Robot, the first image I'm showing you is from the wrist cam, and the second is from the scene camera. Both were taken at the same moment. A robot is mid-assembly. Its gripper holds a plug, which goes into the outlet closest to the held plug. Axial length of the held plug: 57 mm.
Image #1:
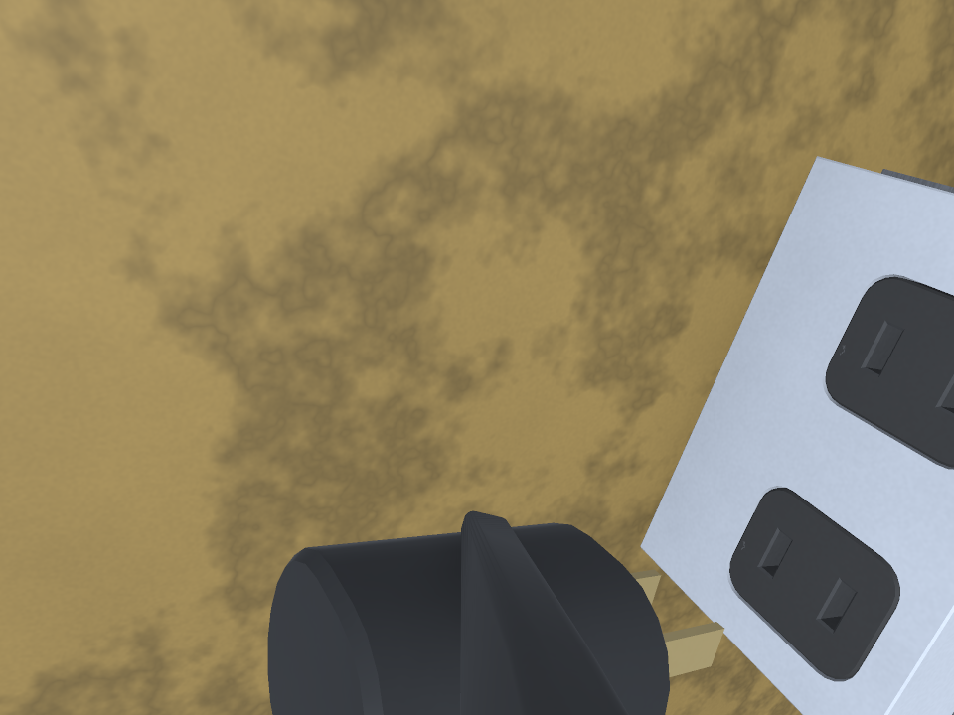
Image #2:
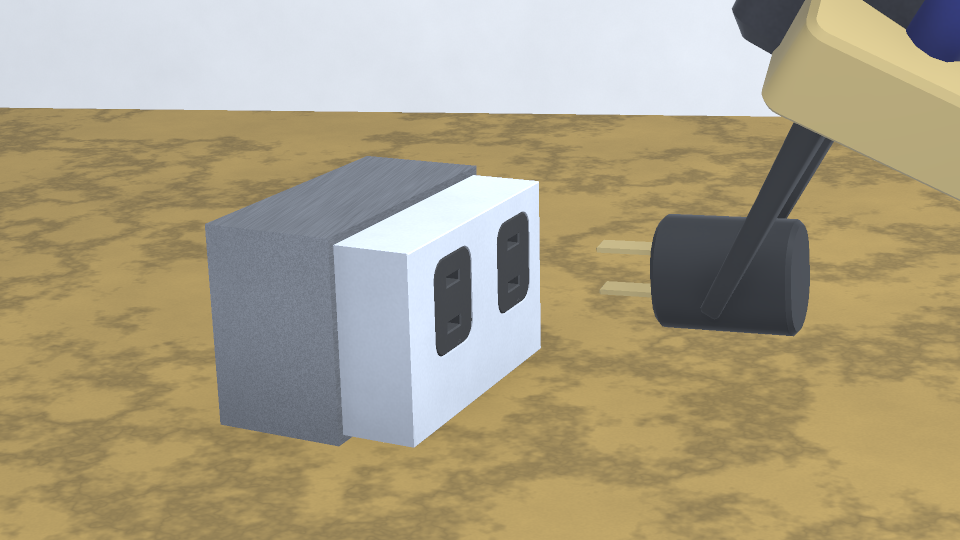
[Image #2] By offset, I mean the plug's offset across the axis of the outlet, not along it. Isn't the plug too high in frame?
Yes
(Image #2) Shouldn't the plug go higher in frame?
No
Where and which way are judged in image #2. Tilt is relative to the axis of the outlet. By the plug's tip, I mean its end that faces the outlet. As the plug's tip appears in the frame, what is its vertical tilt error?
Tip tilted down
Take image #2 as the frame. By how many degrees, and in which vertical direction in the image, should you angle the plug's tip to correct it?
3° up
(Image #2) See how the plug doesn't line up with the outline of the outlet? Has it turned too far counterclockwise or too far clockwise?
counterclockwise
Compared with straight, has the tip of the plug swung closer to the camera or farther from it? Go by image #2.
closer
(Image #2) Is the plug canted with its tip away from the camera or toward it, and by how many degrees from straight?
Tip toward the camera, 2°
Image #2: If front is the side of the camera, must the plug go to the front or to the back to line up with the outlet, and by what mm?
To the front, 5 mm.
